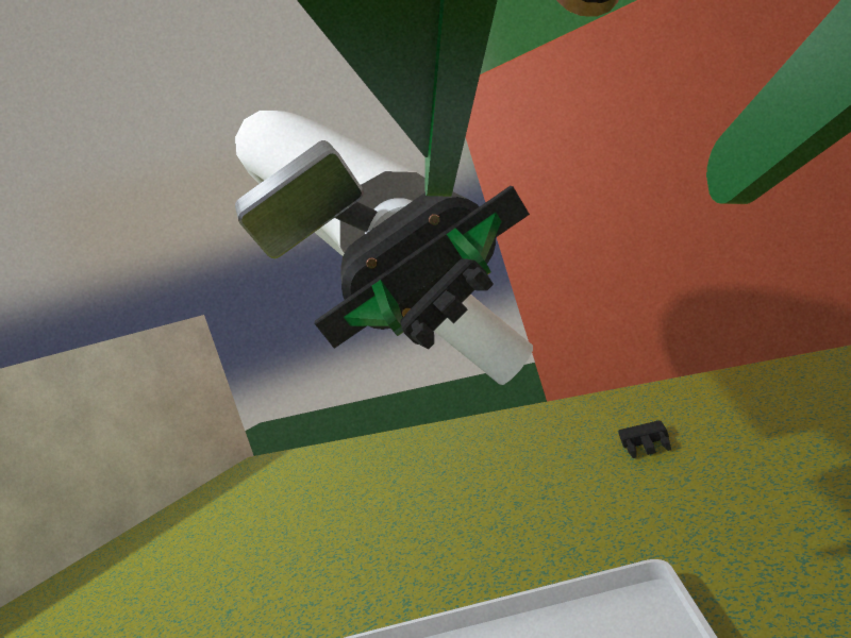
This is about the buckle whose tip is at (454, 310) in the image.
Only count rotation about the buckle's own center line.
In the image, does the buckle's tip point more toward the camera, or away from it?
toward

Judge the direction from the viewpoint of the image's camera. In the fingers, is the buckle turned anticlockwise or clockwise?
anticlockwise

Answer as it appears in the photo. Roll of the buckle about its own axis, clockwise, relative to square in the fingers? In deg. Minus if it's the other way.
-10

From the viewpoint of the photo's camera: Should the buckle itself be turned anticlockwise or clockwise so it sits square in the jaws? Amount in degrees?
clockwise, 10 degrees
